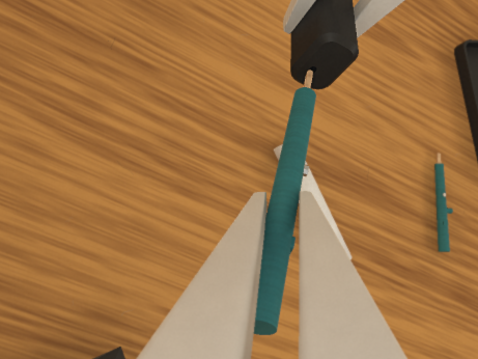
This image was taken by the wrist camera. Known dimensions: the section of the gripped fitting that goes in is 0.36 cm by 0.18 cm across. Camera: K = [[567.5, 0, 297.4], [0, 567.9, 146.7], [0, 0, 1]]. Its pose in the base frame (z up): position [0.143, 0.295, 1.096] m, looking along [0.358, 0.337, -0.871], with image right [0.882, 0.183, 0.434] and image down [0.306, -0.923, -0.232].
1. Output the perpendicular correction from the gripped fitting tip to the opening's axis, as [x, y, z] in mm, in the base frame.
[0.2, 0.4, 0.9]
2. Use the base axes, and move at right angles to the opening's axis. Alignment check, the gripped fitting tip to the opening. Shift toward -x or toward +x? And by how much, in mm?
0.2 mm +x
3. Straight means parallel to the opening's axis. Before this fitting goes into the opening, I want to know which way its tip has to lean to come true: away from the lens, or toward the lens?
Away from the lens
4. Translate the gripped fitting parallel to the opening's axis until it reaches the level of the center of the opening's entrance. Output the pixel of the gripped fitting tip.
(309, 73)
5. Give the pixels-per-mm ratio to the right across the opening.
3.4
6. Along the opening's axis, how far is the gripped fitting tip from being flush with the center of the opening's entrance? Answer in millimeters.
0.4 mm
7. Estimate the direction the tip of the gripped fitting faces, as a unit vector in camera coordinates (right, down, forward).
[0.15, -0.79, 0.59]
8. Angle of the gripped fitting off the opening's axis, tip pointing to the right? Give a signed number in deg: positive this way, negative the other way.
9.5
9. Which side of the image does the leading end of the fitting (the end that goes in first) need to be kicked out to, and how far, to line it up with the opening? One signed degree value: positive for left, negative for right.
9.5°
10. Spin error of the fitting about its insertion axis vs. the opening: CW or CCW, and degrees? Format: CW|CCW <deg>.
CCW 20.8
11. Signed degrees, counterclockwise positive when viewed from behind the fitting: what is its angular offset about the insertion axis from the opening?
+20.8
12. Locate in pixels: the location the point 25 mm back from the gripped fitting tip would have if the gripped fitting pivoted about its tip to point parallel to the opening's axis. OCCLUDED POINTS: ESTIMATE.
(311, 136)
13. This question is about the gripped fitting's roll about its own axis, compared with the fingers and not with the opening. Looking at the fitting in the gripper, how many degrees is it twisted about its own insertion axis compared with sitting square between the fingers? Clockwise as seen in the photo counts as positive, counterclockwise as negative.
14.9°
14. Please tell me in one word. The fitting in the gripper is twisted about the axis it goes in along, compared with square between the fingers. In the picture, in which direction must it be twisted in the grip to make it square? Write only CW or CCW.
CCW
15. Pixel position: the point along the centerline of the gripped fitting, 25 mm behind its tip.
(296, 140)
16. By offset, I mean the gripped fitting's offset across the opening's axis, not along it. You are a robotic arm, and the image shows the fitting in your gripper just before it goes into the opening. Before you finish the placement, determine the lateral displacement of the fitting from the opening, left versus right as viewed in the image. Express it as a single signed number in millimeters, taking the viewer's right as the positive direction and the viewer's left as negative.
-0.6 mm
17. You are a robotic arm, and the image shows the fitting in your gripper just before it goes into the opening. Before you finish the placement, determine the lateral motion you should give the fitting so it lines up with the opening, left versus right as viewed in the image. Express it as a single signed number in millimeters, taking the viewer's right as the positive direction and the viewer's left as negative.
+0.6 mm
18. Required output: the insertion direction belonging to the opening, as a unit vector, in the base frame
[0.00, 0.91, -0.40]
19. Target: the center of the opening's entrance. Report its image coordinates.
(311, 71)
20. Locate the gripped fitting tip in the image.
(309, 74)
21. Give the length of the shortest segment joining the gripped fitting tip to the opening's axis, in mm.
1.0
